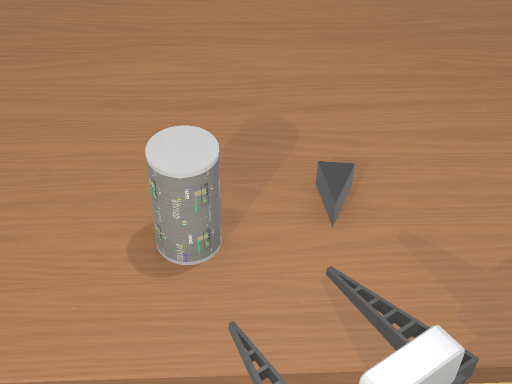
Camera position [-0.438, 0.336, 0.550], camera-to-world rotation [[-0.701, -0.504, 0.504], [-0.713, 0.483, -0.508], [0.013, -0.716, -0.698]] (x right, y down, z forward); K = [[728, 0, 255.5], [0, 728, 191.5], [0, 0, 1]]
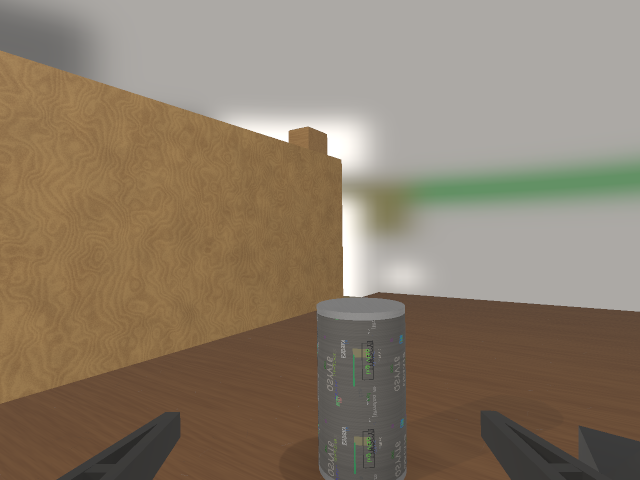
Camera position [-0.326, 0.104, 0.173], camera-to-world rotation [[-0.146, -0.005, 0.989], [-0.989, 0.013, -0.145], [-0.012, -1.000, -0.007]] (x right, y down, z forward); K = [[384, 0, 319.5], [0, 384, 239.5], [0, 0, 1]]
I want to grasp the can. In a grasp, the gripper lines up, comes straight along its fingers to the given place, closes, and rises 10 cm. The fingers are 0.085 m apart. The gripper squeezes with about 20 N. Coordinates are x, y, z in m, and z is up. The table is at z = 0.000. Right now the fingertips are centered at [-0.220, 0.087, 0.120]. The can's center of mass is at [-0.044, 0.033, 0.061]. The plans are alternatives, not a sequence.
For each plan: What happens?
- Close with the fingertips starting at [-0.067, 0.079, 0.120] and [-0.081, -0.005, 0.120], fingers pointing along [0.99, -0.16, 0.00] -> It slips out as the fingers close.
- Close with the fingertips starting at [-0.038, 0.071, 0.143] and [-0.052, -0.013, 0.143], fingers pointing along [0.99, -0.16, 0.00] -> The fingers miss it, and close on air.
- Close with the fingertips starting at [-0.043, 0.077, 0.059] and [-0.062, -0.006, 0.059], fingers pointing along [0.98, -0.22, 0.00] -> It's held firmly, and lifts cleanly.
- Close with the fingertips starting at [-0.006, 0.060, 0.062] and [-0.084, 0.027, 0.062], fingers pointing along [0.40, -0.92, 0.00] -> It's held firmly, and lifts cleanly.
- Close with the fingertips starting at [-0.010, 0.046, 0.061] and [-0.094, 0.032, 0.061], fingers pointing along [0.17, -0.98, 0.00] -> It's held firmly, and lifts cleanly.
